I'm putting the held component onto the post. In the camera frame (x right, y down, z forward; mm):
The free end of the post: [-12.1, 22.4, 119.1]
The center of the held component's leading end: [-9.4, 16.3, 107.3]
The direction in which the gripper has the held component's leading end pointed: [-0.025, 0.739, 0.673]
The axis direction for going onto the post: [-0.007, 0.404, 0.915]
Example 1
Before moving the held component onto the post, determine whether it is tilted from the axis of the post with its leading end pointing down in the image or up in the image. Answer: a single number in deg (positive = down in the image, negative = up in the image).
24
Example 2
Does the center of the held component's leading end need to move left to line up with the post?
yes
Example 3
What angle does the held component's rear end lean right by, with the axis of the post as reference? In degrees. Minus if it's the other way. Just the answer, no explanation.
1
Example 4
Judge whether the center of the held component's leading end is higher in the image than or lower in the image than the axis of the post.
higher
